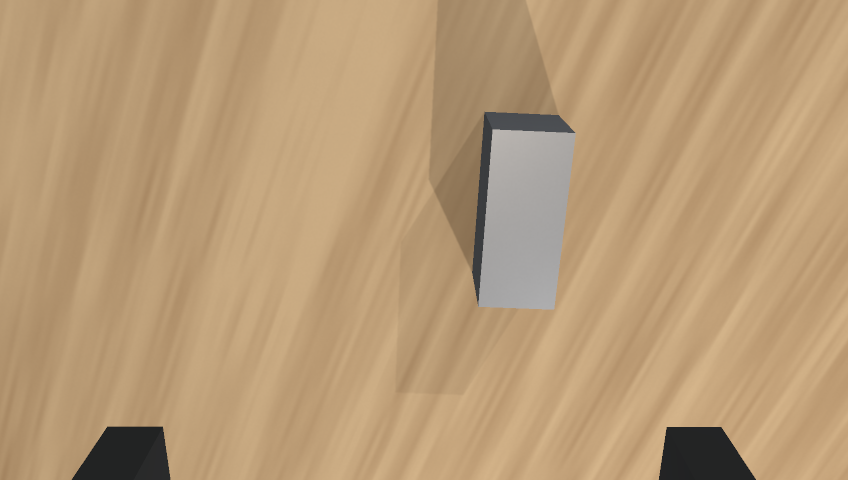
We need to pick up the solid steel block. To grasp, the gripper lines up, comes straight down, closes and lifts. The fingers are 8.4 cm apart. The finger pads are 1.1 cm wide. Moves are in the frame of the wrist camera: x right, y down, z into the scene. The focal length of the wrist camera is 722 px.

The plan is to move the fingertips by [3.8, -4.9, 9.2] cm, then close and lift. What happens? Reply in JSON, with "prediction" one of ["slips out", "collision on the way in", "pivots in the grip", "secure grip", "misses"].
{"prediction": "secure grip"}

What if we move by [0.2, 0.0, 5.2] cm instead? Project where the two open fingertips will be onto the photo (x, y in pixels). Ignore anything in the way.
[251, 388] and [598, 388]

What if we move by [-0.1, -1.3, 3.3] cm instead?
[216, 345] and [605, 346]
